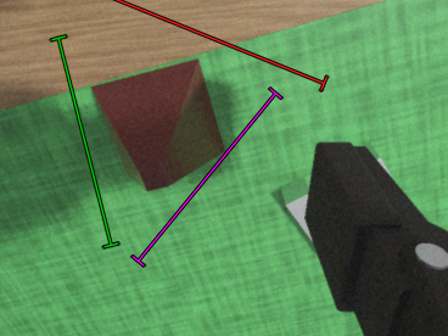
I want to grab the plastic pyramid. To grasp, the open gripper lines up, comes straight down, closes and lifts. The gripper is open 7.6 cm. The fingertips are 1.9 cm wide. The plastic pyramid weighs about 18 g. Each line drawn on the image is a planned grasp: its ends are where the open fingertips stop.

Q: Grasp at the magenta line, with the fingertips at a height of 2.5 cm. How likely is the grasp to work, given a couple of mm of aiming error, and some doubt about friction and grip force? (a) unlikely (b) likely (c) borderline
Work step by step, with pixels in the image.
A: Open fingertips: (138, 261) and (275, 93)
Way in: clear.
The fingers overlap it by 0.6 cm from their tips.
They meet a corner or a slope.
That's too steep for friction to hold.
Answer: a
